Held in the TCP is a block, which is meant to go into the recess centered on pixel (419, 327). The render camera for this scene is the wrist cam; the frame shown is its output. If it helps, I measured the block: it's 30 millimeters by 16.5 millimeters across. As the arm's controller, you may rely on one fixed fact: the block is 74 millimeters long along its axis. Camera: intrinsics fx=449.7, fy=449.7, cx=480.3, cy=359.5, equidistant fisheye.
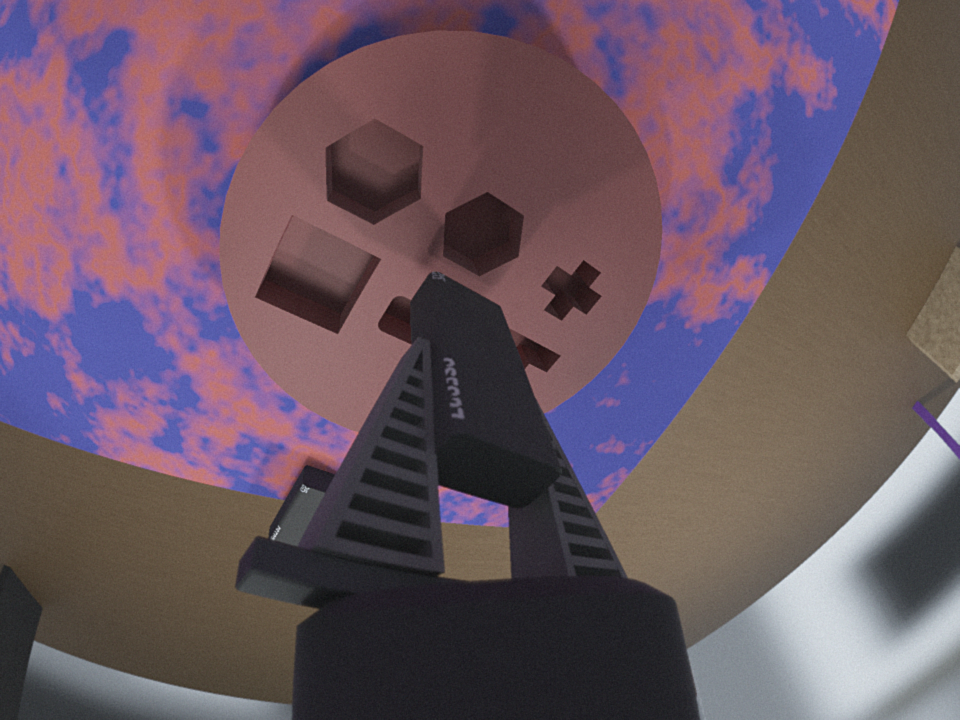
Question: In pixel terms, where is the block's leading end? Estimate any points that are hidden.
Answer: (456,306)
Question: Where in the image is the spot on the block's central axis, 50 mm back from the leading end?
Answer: (477,403)
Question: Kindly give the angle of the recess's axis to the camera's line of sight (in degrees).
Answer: 32°
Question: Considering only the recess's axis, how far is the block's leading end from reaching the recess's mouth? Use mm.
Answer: 15.8 mm
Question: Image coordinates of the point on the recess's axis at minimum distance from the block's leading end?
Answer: (423,349)
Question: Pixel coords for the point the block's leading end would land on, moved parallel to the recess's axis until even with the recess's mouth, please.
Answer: (450,286)
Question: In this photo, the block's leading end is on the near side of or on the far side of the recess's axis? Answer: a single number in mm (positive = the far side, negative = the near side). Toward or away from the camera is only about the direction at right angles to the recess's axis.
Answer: -14.5
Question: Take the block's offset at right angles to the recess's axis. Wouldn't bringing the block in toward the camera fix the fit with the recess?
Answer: No
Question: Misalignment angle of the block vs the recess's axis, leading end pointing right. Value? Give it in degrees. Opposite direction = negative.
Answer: 2
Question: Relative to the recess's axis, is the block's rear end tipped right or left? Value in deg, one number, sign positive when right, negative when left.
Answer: -2
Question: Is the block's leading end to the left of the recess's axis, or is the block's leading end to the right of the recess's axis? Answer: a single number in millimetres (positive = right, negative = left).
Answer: 14.6
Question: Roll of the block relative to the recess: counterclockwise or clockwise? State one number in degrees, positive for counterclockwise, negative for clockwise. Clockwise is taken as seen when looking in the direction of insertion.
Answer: 0
